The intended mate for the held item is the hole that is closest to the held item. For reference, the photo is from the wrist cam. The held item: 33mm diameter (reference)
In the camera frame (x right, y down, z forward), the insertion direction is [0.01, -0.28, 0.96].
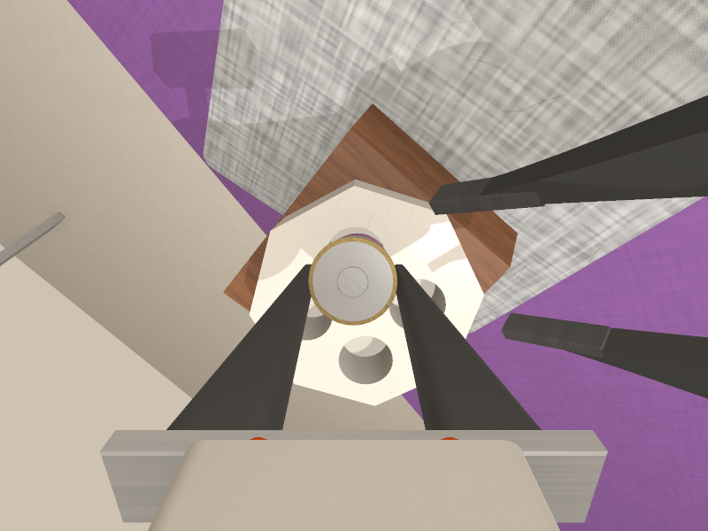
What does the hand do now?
Swing the held item's tail end 11° toward the bottom of the picture, pivoting on its leading end. Shift the held item 1.1 mm left and 1.5 mm toward the bottom of the picture. Then push it straight in.
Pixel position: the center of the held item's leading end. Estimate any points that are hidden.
[357, 265]
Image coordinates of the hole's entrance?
[355, 255]
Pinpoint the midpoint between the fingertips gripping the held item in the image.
[354, 272]
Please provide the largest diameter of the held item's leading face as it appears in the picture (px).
63
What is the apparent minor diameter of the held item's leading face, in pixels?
62
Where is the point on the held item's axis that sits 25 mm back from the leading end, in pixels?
[355, 270]
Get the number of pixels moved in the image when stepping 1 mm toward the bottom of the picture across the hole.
1.7
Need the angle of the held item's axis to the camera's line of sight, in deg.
6
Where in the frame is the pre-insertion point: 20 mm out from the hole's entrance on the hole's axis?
[355, 265]
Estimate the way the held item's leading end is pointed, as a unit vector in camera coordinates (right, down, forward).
[0.03, -0.10, 0.99]
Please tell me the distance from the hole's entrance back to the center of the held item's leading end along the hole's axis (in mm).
23.6
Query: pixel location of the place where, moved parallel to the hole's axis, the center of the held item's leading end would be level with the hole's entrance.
[357, 253]
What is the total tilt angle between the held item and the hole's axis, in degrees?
11
